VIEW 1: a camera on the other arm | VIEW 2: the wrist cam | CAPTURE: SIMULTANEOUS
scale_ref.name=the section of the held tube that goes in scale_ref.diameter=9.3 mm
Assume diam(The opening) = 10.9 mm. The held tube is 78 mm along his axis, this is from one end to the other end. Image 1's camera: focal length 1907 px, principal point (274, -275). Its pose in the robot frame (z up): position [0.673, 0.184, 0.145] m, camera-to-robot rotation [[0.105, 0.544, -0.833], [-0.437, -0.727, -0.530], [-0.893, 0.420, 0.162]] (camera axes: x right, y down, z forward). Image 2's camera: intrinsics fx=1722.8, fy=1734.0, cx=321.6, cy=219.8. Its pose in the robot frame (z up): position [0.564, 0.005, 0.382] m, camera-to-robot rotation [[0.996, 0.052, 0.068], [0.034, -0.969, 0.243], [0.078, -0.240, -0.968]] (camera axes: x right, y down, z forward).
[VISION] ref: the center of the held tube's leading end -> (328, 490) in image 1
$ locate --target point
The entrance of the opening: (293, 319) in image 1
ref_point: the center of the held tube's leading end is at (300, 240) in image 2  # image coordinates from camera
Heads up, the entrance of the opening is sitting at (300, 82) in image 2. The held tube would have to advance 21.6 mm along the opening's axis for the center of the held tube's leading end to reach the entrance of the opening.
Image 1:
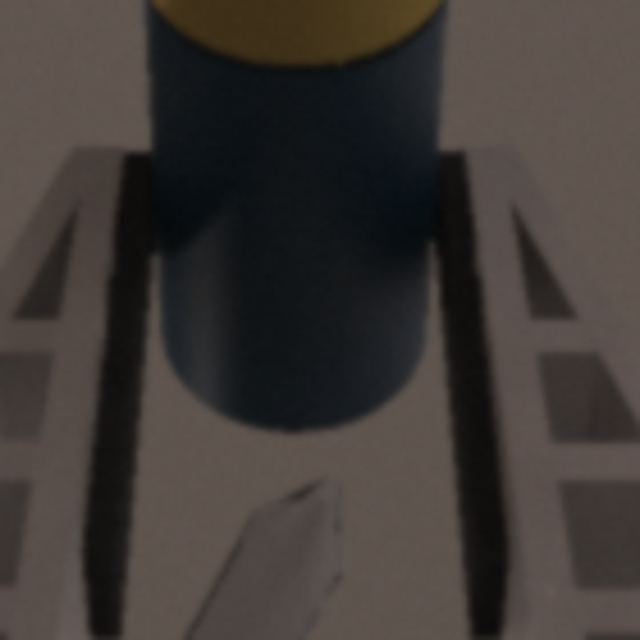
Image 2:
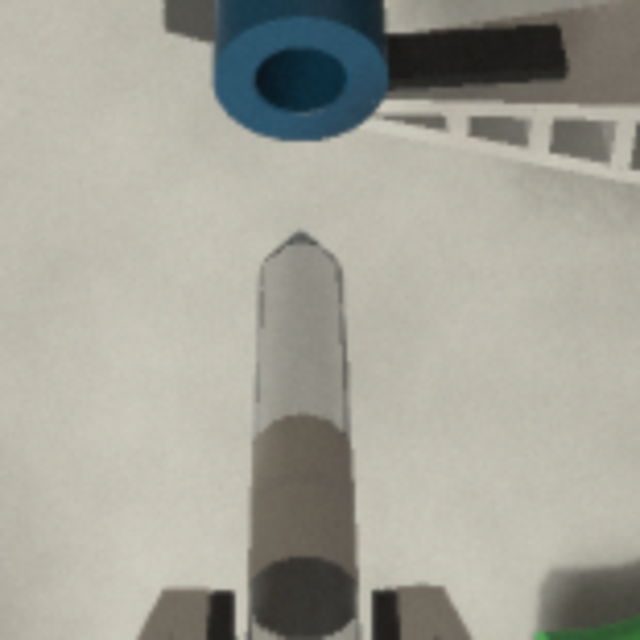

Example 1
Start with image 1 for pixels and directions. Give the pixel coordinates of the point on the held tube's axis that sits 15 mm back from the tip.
(269, 592)
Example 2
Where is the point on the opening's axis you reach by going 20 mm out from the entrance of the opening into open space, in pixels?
(293, 480)
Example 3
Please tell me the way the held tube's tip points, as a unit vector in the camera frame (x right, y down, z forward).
[0.33, -0.80, -0.50]
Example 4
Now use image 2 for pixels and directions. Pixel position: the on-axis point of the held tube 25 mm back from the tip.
(301, 371)
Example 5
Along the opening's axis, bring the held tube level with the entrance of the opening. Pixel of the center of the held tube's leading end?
(299, 99)
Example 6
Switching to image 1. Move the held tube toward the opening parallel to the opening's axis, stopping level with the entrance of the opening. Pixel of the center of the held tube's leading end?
(331, 317)
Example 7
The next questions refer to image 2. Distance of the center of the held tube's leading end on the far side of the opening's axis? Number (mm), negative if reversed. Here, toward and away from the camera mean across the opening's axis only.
3.0
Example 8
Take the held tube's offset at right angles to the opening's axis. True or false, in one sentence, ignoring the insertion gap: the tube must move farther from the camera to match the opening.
False, it must not move farther from the camera.
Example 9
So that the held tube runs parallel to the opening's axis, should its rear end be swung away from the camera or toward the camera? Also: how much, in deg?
19° away
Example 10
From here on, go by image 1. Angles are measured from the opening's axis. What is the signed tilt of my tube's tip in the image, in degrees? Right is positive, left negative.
19°
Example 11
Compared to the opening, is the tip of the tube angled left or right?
Right.
